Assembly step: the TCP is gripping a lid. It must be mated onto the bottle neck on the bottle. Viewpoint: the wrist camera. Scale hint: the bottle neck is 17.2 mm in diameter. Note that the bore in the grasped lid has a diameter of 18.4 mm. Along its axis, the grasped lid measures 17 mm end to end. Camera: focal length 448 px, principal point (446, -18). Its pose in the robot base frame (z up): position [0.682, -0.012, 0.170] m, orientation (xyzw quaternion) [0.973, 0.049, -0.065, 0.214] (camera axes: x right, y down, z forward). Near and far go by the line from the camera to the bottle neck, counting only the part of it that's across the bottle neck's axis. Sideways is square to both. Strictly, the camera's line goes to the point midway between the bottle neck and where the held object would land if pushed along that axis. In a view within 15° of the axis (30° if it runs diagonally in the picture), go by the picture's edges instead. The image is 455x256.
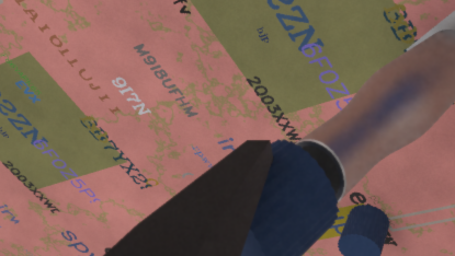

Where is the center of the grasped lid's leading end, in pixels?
(301, 183)
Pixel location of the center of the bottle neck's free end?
(314, 173)
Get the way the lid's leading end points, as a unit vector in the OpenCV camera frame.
[0.53, -0.31, 0.79]
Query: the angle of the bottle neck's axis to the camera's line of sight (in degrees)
49.0 deg
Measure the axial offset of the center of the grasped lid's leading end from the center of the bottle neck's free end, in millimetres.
4.7 mm
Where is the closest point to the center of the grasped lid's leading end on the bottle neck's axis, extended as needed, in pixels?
(301, 185)
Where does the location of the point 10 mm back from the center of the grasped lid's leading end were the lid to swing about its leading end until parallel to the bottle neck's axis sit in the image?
(269, 210)
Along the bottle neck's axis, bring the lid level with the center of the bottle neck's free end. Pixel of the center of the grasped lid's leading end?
(314, 172)
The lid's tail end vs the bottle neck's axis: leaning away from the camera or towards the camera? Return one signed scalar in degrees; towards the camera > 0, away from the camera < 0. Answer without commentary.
-14.5
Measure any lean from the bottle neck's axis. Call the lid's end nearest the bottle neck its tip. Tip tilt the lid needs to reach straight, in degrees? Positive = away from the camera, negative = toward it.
+14.5°
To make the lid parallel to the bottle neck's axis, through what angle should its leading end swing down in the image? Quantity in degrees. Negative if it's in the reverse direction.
0.0
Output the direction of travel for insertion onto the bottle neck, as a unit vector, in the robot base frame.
[0.26, -0.22, -0.94]
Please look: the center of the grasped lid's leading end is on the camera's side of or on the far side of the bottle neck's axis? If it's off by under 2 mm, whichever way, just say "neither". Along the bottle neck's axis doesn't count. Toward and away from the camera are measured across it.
neither
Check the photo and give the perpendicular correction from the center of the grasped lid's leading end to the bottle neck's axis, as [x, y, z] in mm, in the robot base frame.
[0.0, -0.3, 0.1]
